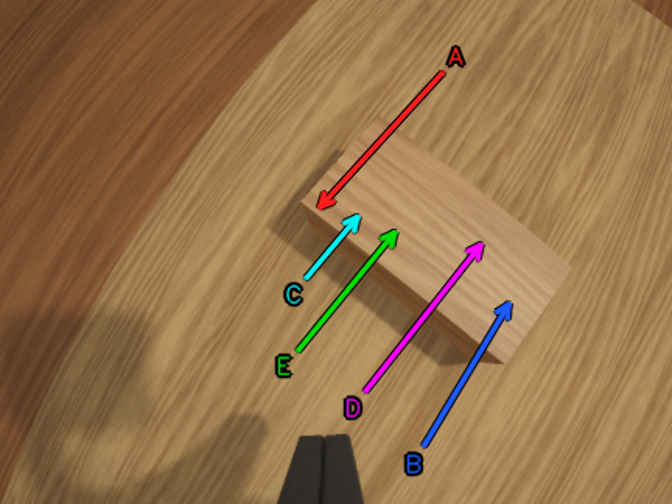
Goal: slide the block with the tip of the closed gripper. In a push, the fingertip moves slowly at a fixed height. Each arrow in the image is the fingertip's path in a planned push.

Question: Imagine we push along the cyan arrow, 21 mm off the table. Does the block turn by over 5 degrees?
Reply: Yes
